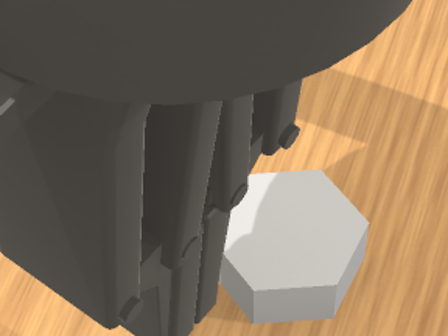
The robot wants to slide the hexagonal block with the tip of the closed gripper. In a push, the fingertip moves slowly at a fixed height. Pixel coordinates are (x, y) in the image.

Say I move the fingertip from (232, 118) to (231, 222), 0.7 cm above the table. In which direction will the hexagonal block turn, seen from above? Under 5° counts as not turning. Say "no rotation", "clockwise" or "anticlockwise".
anticlockwise
